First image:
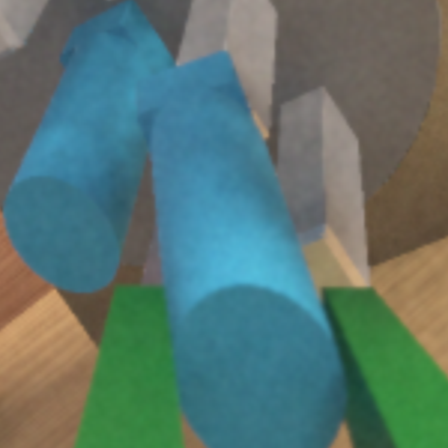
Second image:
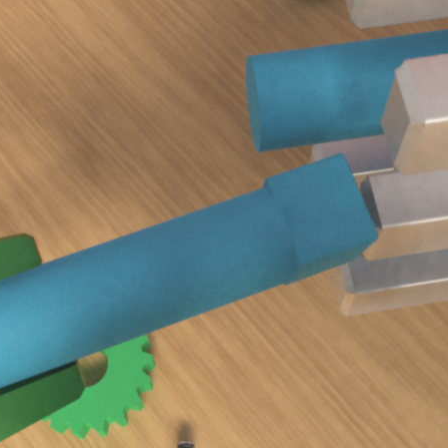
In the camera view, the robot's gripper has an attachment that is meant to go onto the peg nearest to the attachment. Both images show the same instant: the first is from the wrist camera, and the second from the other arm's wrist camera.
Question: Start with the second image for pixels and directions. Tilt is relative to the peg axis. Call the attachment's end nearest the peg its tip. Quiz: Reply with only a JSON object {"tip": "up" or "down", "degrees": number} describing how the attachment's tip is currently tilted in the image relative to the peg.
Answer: {"tip": "up", "degrees": 11}

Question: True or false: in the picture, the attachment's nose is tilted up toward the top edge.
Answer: True

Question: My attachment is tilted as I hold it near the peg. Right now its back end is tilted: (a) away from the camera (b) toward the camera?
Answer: b

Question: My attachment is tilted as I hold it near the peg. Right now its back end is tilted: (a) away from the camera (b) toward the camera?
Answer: b

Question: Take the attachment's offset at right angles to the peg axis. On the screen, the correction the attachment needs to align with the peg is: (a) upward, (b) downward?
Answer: (b) downward

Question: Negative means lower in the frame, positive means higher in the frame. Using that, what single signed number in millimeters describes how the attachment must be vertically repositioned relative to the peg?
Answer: -3 mm
